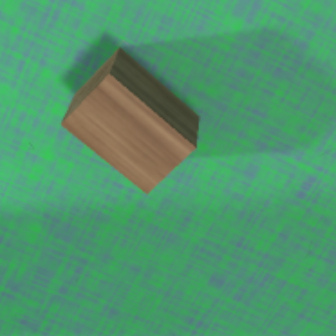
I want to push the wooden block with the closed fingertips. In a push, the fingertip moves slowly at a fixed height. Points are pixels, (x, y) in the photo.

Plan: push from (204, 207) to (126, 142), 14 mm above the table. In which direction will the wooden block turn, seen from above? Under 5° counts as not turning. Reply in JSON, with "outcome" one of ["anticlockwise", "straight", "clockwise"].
{"outcome": "clockwise"}
